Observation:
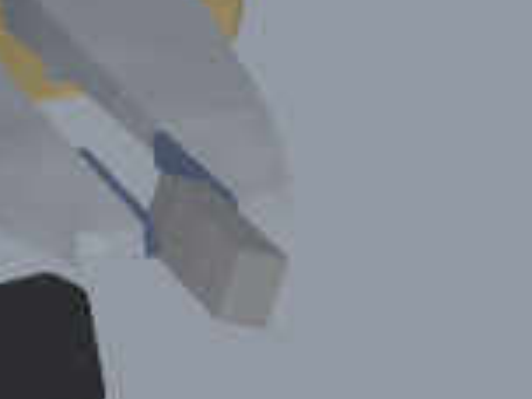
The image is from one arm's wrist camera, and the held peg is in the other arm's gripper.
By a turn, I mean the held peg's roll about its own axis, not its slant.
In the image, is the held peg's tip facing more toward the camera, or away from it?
Toward
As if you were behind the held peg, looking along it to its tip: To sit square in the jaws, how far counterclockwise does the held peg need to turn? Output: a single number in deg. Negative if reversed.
-25
